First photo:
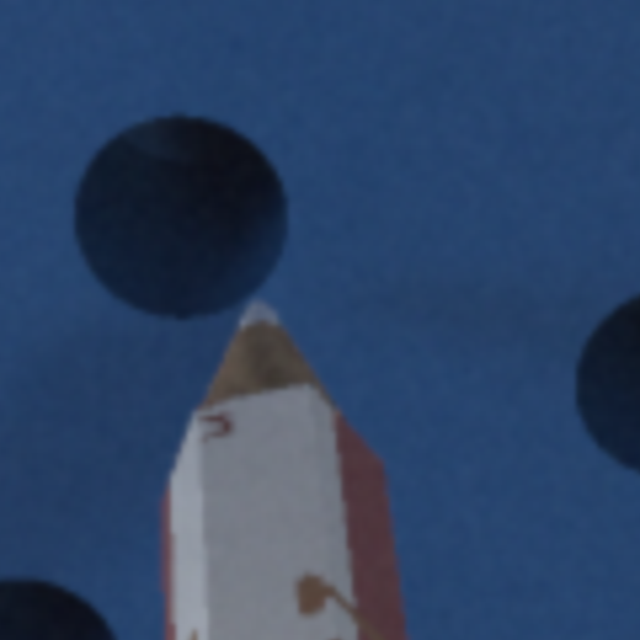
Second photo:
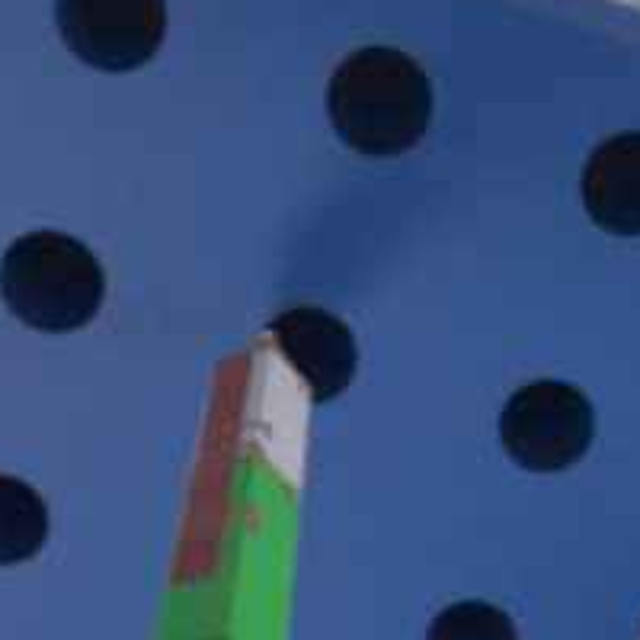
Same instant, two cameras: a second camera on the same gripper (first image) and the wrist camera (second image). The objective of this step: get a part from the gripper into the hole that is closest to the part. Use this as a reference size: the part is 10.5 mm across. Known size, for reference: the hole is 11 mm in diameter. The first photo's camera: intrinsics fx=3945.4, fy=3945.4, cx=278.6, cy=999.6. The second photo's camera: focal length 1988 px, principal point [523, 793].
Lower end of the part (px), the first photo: [258, 310]
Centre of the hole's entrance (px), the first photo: [181, 218]
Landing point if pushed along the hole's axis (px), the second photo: [267, 325]
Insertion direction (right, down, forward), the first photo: [0.00, -0.55, 0.84]
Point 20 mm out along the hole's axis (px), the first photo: [171, 381]
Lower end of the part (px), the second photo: [267, 335]
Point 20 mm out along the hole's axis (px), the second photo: [308, 419]
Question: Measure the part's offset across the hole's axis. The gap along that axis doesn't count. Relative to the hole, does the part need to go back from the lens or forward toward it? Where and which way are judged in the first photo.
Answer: Forward toward the lens, 3.3 mm.
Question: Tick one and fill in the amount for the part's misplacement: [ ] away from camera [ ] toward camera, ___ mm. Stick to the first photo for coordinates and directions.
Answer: Away from camera, 3.3 mm
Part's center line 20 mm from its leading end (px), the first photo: [272, 481]
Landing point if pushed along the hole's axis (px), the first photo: [259, 283]
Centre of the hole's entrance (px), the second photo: [306, 356]
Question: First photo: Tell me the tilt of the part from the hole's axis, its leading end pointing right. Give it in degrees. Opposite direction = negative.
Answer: -2
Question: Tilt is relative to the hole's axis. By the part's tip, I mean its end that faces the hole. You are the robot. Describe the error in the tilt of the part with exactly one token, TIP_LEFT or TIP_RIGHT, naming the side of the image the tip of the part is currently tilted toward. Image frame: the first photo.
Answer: TIP_LEFT
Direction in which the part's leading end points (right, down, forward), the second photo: [-0.06, -0.50, 0.86]
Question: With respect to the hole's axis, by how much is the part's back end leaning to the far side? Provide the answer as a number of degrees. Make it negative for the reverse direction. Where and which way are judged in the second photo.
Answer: 0
